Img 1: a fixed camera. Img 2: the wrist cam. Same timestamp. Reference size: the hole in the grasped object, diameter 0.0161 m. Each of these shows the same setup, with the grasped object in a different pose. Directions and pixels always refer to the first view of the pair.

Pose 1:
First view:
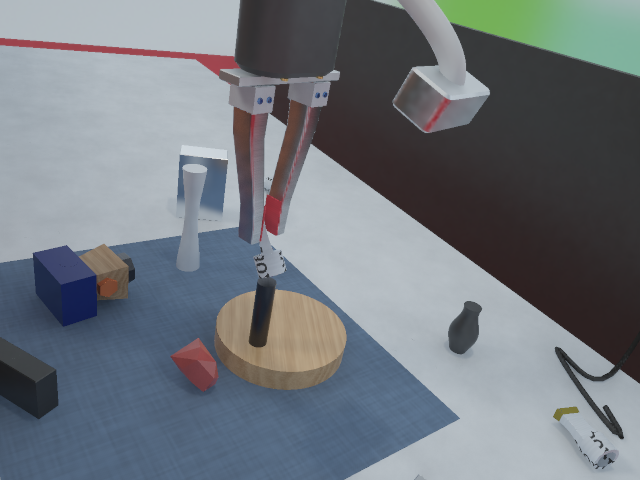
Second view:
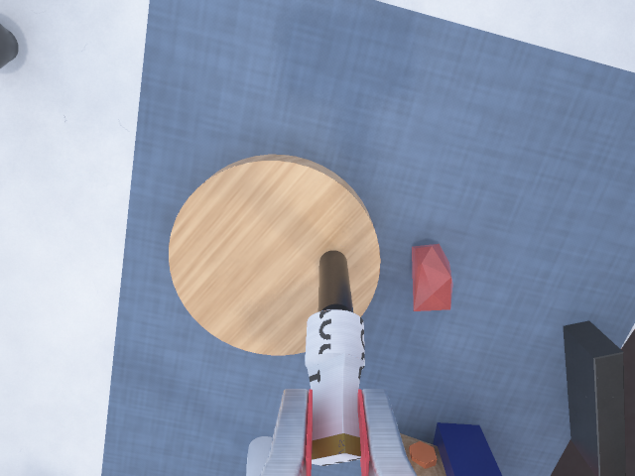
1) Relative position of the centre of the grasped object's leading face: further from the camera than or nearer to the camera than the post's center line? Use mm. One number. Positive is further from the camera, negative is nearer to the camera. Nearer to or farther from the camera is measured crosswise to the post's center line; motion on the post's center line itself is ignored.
-2.3
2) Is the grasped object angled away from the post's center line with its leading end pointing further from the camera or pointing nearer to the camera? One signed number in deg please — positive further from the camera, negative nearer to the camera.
-24
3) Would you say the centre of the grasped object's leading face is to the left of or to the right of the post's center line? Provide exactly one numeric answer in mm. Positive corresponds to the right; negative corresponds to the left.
3.6
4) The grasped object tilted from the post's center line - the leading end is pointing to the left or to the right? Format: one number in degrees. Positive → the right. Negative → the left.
24
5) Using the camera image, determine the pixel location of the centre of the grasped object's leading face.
(272, 274)

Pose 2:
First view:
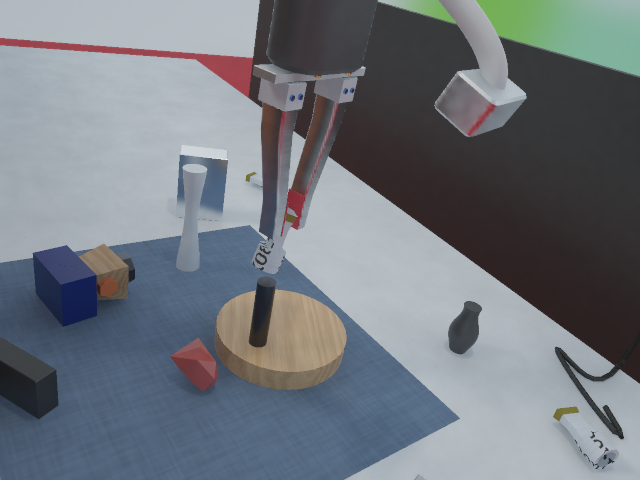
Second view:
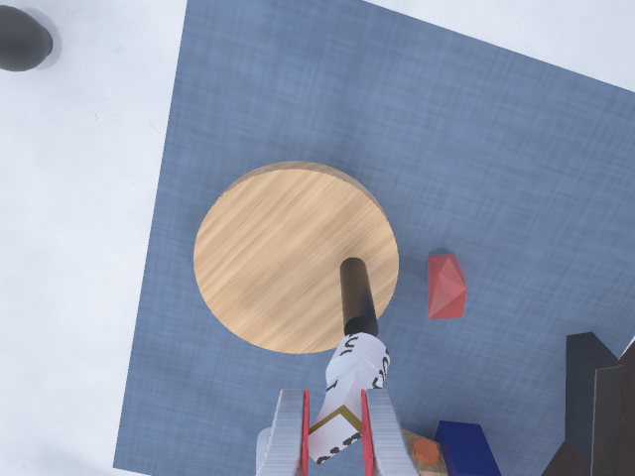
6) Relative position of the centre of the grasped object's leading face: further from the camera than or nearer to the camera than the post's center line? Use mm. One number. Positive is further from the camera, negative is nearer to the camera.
2.7
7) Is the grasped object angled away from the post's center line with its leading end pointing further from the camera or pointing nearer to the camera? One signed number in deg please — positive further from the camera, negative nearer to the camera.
-11
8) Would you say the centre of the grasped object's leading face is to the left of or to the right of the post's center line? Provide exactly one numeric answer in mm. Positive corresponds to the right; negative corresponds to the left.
-3.6
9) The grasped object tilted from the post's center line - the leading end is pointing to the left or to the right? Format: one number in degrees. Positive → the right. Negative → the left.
-14
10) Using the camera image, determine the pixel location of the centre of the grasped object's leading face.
(264, 266)

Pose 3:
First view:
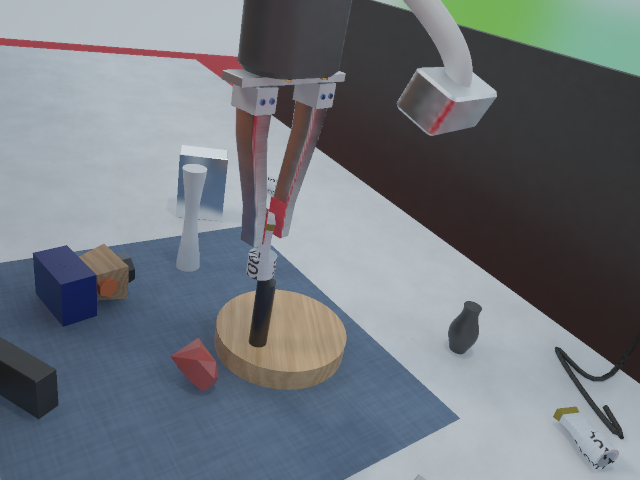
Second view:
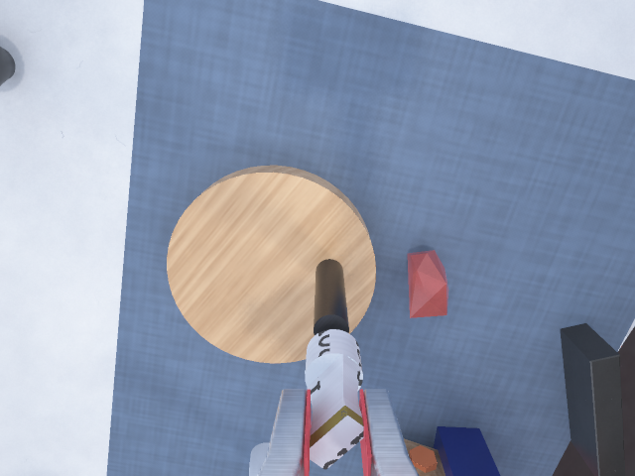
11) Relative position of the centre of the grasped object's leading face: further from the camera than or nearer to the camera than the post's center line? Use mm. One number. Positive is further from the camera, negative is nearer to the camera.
4.5
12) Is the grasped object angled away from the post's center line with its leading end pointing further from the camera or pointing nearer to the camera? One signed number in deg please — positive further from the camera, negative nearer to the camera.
0
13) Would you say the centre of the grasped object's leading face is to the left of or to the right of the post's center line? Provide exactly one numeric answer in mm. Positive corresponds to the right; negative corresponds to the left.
-6.1
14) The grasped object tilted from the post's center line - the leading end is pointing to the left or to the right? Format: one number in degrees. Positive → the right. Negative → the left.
0
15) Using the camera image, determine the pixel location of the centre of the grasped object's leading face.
(260, 273)
